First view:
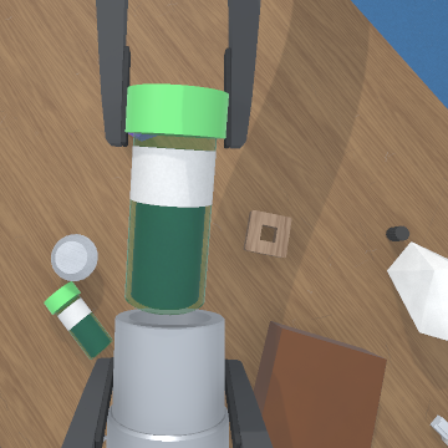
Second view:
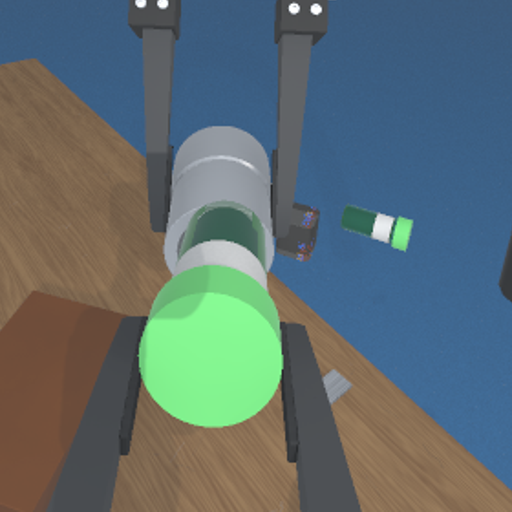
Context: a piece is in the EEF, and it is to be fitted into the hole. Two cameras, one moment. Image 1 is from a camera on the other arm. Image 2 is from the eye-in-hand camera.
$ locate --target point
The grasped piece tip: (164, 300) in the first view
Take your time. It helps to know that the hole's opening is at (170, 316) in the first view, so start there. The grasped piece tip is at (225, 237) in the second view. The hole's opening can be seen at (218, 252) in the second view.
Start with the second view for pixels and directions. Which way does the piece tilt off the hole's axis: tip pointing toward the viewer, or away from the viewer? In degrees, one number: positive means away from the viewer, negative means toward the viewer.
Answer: +13.0
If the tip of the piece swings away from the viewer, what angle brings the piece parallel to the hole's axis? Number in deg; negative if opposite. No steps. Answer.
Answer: -13.0
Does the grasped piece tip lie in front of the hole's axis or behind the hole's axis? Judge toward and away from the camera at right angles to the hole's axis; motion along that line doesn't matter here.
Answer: in front
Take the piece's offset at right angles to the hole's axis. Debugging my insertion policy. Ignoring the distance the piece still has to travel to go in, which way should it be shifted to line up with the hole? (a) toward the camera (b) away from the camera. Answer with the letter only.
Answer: b
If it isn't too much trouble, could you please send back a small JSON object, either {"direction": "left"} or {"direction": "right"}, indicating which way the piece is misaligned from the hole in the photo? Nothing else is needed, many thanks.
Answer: {"direction": "right"}
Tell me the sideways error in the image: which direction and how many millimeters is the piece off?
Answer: Right, 2.0 mm
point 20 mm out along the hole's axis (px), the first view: (171, 258)
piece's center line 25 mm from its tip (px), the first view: (169, 224)
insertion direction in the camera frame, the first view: [-0.02, 0.99, -0.13]
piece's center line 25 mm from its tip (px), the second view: (220, 273)
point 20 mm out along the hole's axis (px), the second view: (217, 292)
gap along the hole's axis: 7.1 mm
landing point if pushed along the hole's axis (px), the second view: (225, 225)
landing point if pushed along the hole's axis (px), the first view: (164, 322)
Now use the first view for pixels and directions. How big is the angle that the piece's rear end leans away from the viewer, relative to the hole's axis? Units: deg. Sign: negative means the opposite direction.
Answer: -13.0
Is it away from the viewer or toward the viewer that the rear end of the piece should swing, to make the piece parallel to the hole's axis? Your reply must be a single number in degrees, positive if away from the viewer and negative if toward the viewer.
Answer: +13.0
